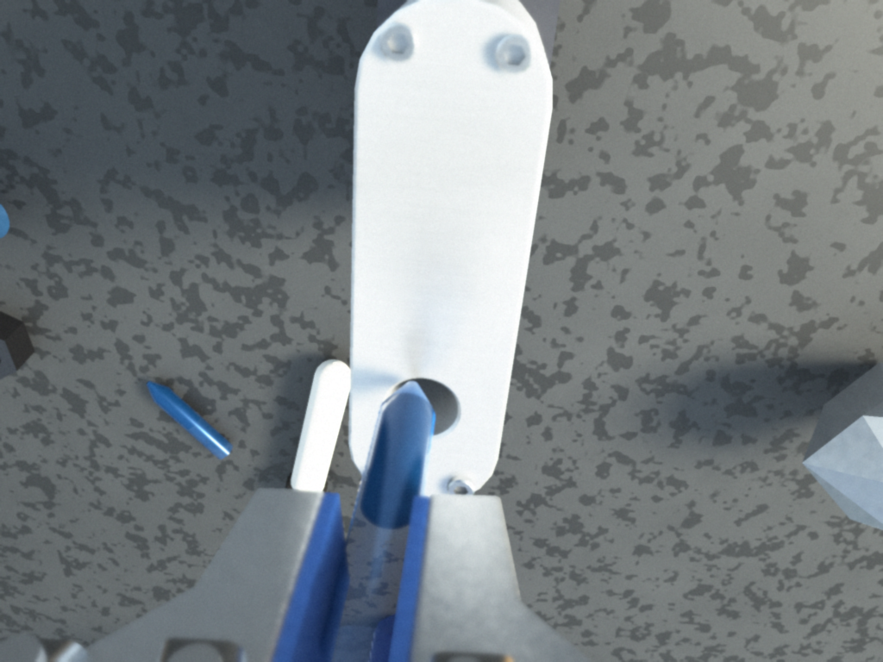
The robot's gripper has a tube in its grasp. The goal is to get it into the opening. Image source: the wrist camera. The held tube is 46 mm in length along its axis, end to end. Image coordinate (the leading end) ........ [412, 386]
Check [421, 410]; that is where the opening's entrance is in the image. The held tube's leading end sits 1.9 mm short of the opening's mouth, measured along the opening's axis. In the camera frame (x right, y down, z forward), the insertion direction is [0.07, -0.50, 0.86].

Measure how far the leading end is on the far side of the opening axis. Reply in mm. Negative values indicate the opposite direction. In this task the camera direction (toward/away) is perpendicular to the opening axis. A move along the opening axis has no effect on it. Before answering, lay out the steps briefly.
Leading end at [412, 386], opening at [421, 410]
Gap along the axis ≈ 1.9 mm
Pushed straight in, it lands at [413, 379]
Its miss has a component of 28.6 px closer to the camera
Scale that way ≈ 5.16 px/mm
Offset = 28.6 / 5.16 = 5.5 mm
So: -5.5

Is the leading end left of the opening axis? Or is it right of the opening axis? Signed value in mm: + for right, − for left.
-2.1

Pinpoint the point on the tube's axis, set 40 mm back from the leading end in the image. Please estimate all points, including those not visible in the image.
[370, 602]

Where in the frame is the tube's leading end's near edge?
[413, 381]

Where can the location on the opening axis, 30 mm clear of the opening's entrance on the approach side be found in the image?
[397, 555]

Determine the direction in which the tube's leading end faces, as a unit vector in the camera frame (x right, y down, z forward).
[0.07, -0.50, 0.86]

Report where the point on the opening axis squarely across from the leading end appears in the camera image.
[420, 417]

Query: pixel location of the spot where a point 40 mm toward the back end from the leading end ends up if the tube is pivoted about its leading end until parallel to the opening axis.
[370, 602]
